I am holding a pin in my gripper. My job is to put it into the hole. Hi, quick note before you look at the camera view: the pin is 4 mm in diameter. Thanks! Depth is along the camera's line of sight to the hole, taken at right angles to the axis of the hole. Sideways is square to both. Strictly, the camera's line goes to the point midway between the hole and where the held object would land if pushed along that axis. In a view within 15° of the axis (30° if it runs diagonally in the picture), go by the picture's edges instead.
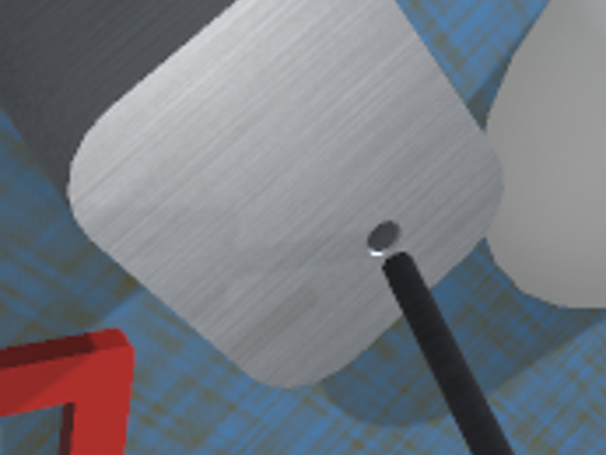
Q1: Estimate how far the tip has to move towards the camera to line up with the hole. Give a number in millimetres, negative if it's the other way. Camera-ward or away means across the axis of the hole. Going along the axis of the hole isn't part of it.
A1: 0.2
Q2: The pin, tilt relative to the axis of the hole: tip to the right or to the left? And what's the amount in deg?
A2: Right, 11.5°
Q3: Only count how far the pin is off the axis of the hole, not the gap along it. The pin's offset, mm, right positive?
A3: -1.1 mm
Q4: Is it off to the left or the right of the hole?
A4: left
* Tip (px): (398,265)
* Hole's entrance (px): (383,238)
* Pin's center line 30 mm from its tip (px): (486,441)
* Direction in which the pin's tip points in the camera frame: [-0.38, -0.53, 0.76]
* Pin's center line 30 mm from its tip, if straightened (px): (540,414)
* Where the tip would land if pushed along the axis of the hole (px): (378,244)
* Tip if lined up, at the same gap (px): (403,258)
